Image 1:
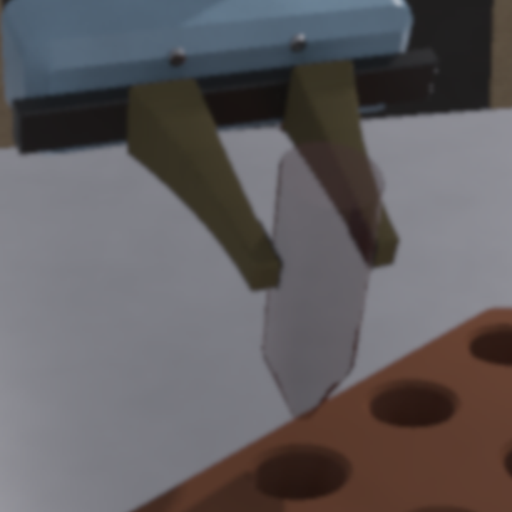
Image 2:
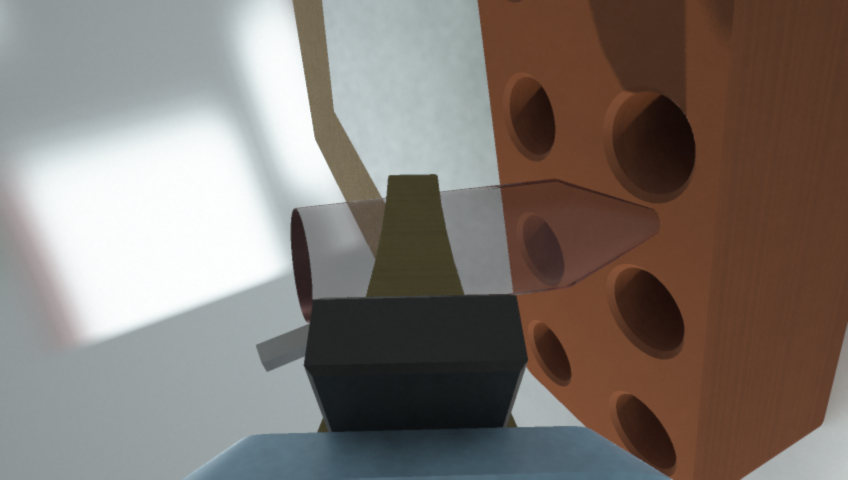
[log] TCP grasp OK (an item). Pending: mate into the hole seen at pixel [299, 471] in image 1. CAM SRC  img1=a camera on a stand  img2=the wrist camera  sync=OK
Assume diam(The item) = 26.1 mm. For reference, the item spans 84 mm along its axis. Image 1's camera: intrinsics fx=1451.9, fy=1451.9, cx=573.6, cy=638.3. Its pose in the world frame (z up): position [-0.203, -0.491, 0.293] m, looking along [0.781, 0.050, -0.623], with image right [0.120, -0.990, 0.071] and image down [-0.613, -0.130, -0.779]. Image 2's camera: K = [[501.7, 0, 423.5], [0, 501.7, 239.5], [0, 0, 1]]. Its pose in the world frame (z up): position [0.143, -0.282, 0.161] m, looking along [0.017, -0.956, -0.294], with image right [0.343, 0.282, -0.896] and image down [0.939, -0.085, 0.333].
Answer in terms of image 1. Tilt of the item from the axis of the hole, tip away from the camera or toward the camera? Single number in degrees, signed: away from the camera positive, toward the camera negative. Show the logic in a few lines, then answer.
If it were straight, the item would be seen about 60° from end-on
It's seen about 44° from end-on
Its rear end leans 60 - 44 = 16° toward the camera, so its tip points away from the camera
Answer: +16
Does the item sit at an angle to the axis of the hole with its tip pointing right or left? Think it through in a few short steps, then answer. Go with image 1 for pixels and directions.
Tip at (301, 411)
50 mm back along its center line: (318, 280)
If it were straight, that would be at (292, 250)
The difference has a component of 23.7 px right
At about 3.78 px/mm, that's 23.7 / 3.78 = 6.3 mm
Its rear end leans asin(6.3 / 50) = 7° that way, so its tip points left
Answer: left
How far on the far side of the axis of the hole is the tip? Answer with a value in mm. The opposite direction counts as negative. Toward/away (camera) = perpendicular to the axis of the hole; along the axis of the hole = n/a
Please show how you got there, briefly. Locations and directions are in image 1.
Image 1: tip at (301, 411), hole at (299, 471)
Image 2: tip at (652, 221), hole at (644, 146)
Let g be the gap along the axis, d the offset away from image 1's camera, and s the offset to the right in image 1
s ≈ 1.4 mm
In image 1 it looks 17.3 mm out along the axis: 0.85 g + 0.53 d = 17.3
In image 2 it looks 17.8 mm across the axis (down is positive): 0.95 d + 0.3 s = 17.8
Solving: g = 8.9 mm, d = 18.3 mm
Answer: +18.3
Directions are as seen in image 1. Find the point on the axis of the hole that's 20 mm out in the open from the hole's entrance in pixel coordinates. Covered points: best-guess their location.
(296, 410)
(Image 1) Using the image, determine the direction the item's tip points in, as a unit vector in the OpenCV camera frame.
[-0.24, 0.58, 0.78]
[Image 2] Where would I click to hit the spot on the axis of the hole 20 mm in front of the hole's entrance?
(581, 169)
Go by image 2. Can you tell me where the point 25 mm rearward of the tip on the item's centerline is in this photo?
(552, 234)
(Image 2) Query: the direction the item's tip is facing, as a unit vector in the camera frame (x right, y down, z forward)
[0.99, -0.12, 0.09]
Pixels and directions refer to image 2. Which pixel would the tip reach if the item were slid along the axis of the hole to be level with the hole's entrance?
(680, 210)
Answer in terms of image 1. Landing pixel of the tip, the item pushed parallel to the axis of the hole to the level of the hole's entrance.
(302, 438)
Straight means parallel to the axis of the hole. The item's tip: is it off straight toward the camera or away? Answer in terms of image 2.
Toward, by 11°.
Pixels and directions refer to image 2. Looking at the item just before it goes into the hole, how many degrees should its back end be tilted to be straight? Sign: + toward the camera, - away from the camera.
+11°
